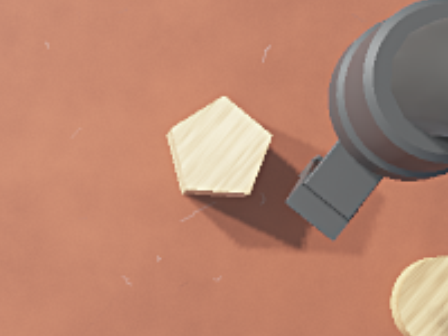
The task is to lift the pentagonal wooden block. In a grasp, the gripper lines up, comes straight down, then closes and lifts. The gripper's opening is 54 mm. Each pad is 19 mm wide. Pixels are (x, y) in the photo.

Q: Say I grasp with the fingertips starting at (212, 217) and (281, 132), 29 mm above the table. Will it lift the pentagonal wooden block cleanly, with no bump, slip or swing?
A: Yes.
